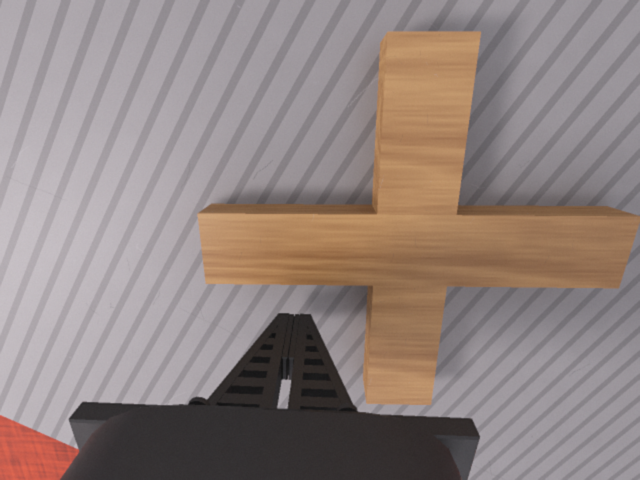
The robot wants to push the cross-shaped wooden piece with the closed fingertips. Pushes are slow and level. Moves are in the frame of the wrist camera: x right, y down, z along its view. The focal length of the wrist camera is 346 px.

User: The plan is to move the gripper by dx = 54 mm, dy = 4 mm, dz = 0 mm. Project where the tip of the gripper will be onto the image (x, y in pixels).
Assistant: (430, 334)

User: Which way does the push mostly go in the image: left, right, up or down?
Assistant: right

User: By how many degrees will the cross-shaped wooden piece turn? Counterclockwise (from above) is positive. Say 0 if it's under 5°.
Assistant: 23

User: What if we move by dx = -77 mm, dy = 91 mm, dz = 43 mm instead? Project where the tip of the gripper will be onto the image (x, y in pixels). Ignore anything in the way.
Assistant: (152, 478)

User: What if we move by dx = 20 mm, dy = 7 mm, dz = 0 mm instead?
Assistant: (344, 341)

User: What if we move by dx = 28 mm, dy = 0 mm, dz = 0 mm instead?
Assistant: (364, 323)

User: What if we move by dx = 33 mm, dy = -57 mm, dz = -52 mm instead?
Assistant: (413, 144)

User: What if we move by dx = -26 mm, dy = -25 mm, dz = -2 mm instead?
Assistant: (227, 260)
